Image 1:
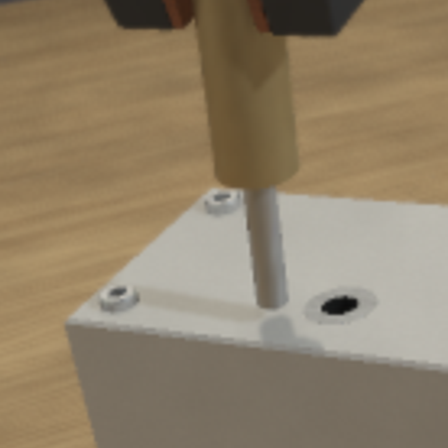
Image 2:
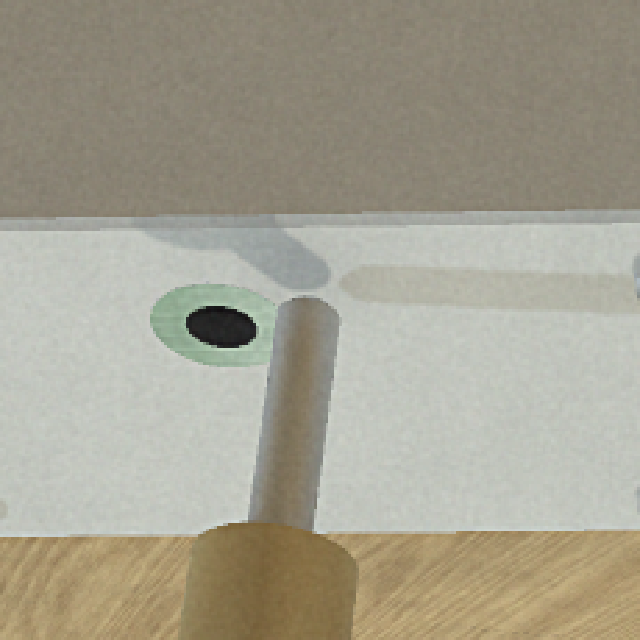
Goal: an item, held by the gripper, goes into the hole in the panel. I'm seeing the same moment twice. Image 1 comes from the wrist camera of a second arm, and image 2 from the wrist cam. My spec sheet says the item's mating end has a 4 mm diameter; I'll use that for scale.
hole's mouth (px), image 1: [340, 305]
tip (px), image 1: [273, 304]
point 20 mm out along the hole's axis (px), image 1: [314, 157]
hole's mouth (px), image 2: [221, 326]
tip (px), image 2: [310, 308]
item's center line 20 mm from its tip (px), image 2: [271, 592]
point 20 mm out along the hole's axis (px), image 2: [198, 596]
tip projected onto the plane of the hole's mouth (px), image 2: [311, 282]
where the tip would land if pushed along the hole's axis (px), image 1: [275, 318]
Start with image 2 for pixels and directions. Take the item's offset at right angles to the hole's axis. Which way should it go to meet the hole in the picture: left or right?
Left
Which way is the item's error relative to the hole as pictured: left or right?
Right
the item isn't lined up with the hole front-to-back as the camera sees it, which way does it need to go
back, away from the camera
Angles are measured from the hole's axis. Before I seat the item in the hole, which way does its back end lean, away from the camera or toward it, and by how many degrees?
Away from the camera, by 2 degrees.
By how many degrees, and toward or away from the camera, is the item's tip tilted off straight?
2 degrees, toward the camera.
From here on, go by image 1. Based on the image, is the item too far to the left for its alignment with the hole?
Yes
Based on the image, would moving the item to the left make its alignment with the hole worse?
Yes
